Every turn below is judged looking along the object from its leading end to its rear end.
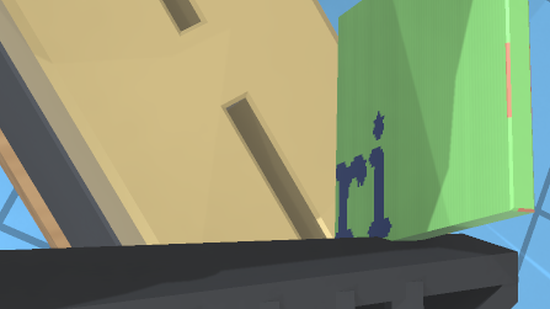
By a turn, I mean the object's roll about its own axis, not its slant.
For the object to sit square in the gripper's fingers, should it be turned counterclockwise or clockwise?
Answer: clockwise
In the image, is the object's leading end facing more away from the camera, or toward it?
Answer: away
